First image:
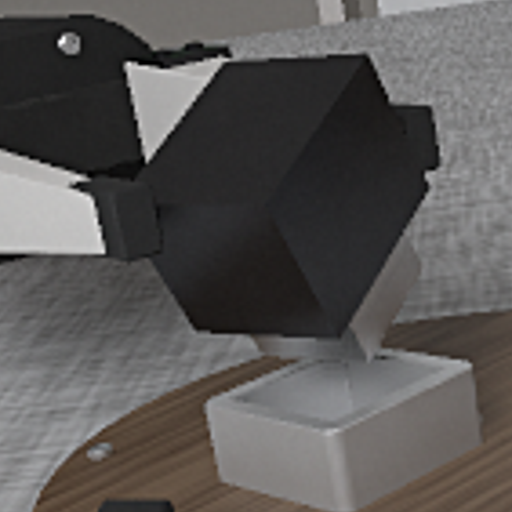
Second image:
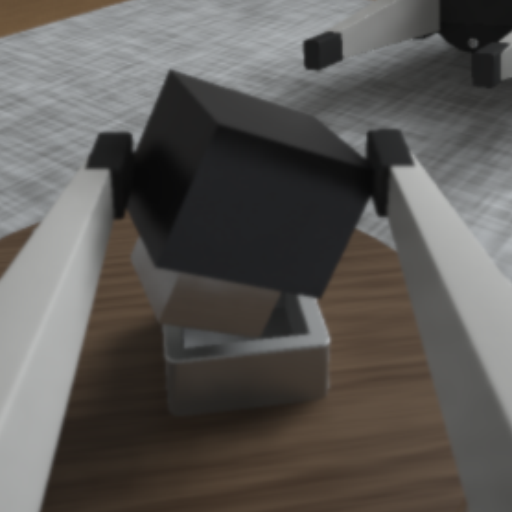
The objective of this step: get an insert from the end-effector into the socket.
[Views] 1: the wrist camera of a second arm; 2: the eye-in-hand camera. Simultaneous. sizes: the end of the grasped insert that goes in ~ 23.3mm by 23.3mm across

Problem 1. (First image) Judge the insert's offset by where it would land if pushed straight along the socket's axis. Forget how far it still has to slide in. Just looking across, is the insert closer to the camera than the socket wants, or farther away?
farther away
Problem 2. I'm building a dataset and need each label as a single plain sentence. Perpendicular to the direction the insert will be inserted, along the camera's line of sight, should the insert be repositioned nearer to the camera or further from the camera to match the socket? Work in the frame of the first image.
It should be repositioned nearer to the camera.
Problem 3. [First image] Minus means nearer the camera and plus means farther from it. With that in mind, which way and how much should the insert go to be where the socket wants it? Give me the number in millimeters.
-13.6 mm
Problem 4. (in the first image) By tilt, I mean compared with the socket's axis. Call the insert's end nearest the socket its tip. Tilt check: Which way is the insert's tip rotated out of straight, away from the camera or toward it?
The tip is rotated 21.9° away from the camera.
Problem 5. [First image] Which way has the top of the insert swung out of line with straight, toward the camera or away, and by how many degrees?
Toward the camera, 21.9°
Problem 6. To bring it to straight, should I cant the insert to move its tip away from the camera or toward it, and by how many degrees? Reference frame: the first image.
Tip toward the camera, 21.9°
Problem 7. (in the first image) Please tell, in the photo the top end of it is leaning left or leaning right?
left
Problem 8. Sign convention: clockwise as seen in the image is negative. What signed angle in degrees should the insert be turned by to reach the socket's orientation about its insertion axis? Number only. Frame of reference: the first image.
-13.3
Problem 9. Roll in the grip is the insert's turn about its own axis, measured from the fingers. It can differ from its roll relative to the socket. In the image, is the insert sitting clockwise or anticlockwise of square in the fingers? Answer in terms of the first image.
anticlockwise
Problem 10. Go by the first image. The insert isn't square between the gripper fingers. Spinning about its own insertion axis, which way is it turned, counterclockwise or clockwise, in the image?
counterclockwise
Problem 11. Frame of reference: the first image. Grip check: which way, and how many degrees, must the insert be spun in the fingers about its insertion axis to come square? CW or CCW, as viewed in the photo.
CW 23.7°
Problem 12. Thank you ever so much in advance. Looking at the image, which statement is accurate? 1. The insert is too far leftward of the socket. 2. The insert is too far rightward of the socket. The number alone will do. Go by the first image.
2
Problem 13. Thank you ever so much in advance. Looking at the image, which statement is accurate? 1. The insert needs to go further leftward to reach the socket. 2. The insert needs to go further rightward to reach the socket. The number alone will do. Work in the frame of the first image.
1
